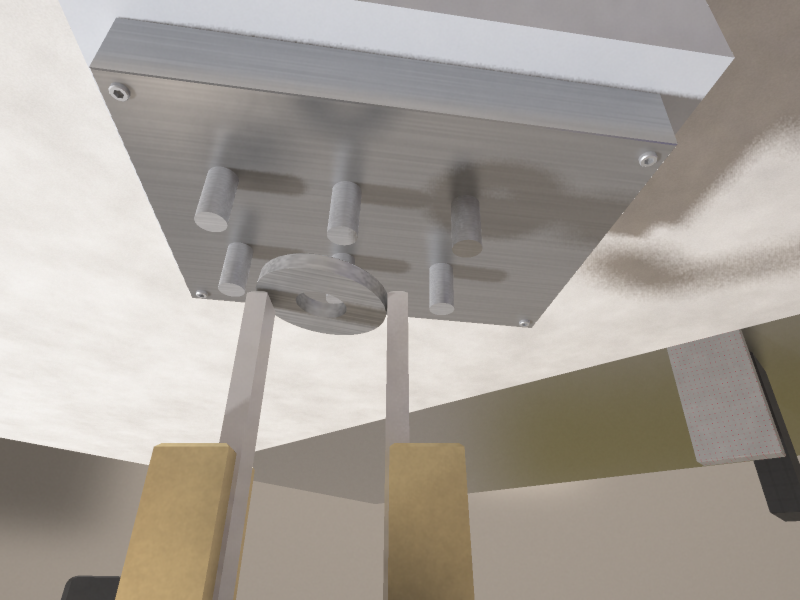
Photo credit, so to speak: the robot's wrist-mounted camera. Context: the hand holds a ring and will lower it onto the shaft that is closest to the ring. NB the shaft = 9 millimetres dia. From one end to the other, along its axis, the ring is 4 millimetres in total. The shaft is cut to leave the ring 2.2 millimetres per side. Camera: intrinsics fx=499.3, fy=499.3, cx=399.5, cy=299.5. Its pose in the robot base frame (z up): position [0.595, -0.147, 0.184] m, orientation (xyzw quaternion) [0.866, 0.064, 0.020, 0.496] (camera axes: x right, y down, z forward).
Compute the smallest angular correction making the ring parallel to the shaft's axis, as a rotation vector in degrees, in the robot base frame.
[-1, 6, 0]
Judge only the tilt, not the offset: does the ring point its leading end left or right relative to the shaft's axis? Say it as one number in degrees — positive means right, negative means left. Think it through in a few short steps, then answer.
Leading end at x=324, y=290
10 mm back along its center line: x=316, y=323
If it were straight, that would be at x=320, y=324
The difference has a component of 4.2 px left
At about 3.95 px/mm, that's 4.2 / 3.95 = 1.1 mm
Its back end leans asin(1.1 / 10) = 6° that way, so its leading end points right
=> +6
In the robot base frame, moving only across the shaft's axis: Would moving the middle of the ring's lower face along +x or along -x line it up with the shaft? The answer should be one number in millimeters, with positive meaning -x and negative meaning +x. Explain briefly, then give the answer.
Move right ≈ 3.0 mm, along [1.00, -0.05, 0.00]
Move farther from the camera ≈ 2.3 mm, along [-0.05, -1.00, 0.00]
x: 3.0 × 1.0 + 2.3 × -0.05 = 2.9 mm
=> -2.9
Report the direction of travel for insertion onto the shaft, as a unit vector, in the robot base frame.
[0.00, 0.00, -1.00]
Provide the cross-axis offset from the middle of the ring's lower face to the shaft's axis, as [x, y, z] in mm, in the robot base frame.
[2.9, -2.4, 0.0]
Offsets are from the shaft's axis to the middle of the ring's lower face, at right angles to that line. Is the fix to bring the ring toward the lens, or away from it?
Away from the lens, 2.3 mm.
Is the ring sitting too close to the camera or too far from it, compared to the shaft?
Too close
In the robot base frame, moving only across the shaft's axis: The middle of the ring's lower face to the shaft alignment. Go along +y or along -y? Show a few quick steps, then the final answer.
Move right ≈ 3.0 mm, along [1.00, -0.05, 0.00]
Move farther from the camera ≈ 2.3 mm, along [-0.05, -1.00, 0.00]
y: 3.0 × -0.05 + 2.3 × -1.0 = -2.4 mm
=> -y
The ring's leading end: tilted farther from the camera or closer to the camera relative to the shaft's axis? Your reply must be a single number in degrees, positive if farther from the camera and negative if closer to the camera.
-1
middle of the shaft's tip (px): x=342, y=235
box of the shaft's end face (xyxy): [326, 226, 357, 245]
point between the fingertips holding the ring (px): x=330, y=298
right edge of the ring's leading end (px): x=387, y=303
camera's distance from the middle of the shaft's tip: 14.8 cm
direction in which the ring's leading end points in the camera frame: [0.14, -0.86, 0.50]
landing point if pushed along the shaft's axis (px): x=332, y=229
